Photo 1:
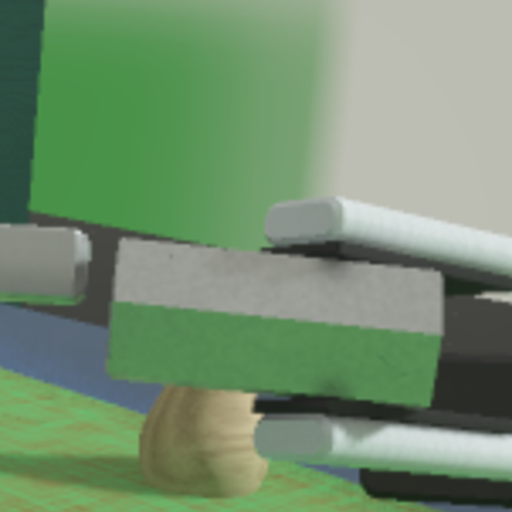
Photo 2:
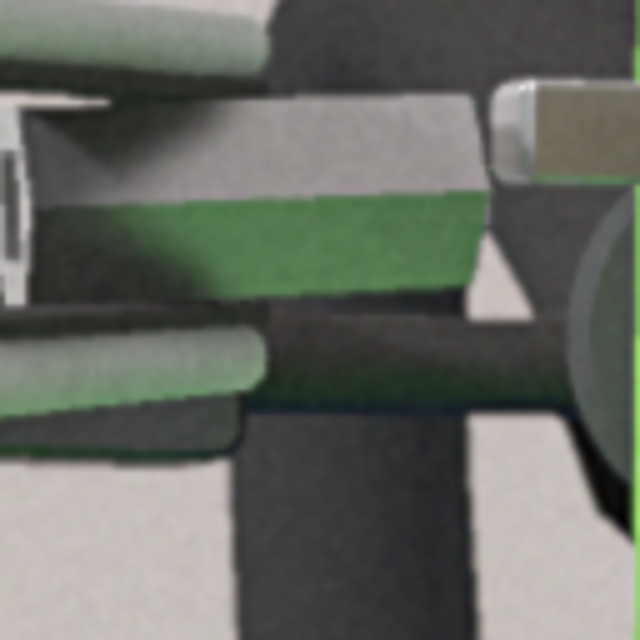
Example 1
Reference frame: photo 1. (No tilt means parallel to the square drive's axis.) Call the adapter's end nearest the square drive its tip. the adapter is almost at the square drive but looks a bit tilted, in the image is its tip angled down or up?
its tip is angled up.

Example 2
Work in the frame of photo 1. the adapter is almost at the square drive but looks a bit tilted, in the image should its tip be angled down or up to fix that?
its tip should be angled down.

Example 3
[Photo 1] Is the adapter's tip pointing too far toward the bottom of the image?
No

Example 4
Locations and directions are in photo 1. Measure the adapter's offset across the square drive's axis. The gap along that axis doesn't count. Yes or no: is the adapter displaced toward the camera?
Yes

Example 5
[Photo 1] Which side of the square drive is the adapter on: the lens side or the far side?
the lens side

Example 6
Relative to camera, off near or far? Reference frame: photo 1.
Near

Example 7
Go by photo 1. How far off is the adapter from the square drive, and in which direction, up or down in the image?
3.5 mm down

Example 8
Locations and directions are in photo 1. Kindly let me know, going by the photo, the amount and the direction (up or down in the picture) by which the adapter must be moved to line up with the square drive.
Up, 3.5 mm

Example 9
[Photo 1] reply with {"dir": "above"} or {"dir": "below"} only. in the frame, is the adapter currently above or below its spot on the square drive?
{"dir": "below"}
